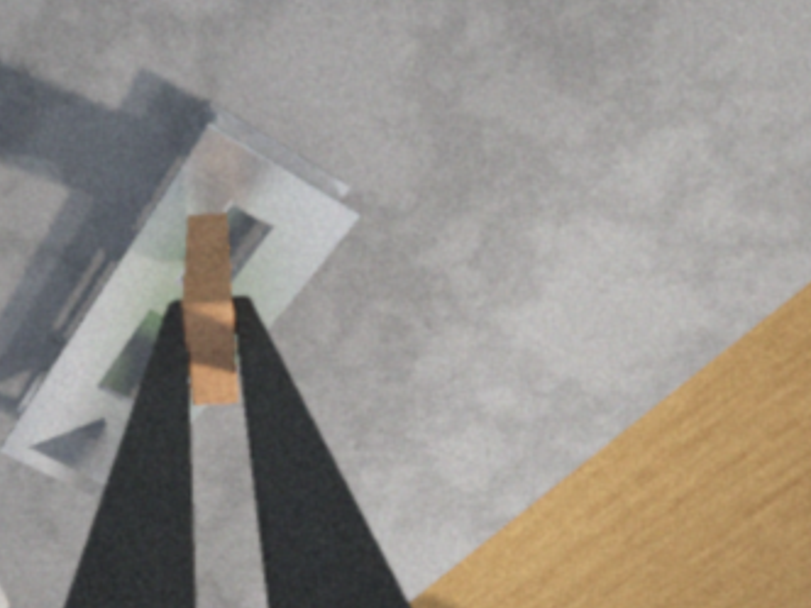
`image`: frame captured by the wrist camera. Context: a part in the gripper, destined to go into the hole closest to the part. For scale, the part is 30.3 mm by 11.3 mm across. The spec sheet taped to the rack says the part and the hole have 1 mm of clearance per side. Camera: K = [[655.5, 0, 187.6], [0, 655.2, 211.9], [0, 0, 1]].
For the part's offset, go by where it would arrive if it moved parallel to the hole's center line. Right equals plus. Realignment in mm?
3.6 mm
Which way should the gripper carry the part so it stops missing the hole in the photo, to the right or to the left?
It should carry it to the right.
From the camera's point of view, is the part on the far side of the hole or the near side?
The near side
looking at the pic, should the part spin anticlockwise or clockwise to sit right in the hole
clockwise
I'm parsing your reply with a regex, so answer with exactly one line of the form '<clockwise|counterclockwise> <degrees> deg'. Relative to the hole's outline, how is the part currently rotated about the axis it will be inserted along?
counterclockwise 36 deg
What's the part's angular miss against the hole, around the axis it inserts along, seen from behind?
36 degrees counterclockwise
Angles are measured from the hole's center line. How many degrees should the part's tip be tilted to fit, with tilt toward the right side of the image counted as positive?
3°
